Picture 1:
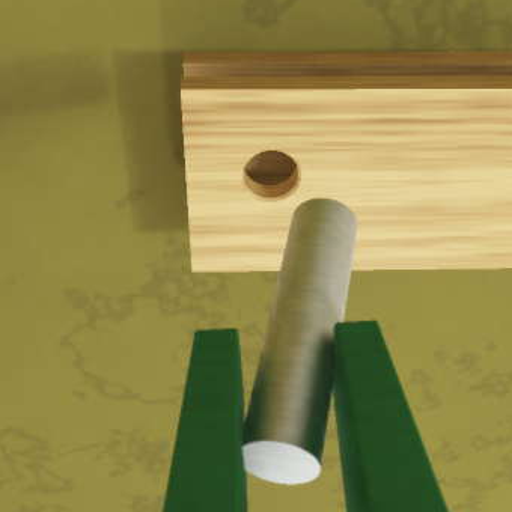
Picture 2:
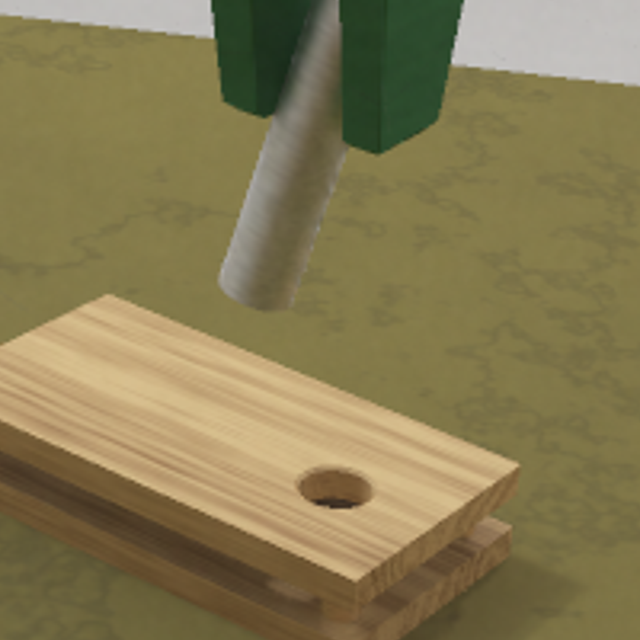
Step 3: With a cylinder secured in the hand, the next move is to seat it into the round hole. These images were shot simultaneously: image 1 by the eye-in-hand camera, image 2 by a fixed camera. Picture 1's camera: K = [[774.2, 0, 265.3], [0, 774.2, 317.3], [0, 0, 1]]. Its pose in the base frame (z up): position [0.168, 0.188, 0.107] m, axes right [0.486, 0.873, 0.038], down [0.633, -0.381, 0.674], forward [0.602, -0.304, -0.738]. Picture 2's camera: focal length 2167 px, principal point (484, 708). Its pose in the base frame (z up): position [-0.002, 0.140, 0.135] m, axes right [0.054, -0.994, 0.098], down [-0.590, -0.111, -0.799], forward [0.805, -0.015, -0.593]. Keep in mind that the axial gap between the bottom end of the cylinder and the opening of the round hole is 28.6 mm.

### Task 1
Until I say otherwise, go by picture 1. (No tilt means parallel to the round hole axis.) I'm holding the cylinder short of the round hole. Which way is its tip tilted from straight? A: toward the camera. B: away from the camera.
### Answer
A
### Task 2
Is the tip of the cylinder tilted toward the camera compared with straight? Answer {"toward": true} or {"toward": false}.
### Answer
{"toward": true}
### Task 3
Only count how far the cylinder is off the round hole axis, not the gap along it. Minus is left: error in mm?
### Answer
7.2 mm
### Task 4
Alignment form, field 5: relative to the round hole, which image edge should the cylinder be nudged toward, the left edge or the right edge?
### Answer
Left edge
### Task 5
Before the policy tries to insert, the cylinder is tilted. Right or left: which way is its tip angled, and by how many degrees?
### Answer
Right, 13 degrees
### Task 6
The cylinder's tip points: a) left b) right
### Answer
b
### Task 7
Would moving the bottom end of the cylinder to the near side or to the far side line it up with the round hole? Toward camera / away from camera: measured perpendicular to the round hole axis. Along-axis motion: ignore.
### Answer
Far side
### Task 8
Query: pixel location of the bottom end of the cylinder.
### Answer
(324, 222)
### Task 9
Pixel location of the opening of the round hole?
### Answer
(270, 176)
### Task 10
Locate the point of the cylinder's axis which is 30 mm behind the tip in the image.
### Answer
(288, 409)
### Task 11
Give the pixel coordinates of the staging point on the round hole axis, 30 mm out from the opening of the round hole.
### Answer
(279, 289)
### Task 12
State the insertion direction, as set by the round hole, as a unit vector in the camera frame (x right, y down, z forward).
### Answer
[-0.04, -0.67, 0.74]
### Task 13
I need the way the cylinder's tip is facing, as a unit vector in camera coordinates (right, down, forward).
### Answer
[0.18, -0.77, 0.62]
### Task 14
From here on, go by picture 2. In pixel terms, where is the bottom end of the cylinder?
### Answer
(255, 291)
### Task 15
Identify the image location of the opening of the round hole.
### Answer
(336, 486)
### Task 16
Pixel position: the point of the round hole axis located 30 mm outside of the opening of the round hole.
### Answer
(350, 267)
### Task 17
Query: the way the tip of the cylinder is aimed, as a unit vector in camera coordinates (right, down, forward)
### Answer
[-0.36, 0.76, 0.55]
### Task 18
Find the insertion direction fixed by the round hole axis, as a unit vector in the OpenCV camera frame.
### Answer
[-0.10, 0.80, 0.59]
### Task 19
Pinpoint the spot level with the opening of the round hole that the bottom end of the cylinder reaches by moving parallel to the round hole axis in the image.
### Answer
(247, 502)
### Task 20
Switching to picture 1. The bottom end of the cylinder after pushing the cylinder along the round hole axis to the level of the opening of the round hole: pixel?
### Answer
(308, 120)
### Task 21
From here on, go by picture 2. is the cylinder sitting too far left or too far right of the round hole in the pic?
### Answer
too far left
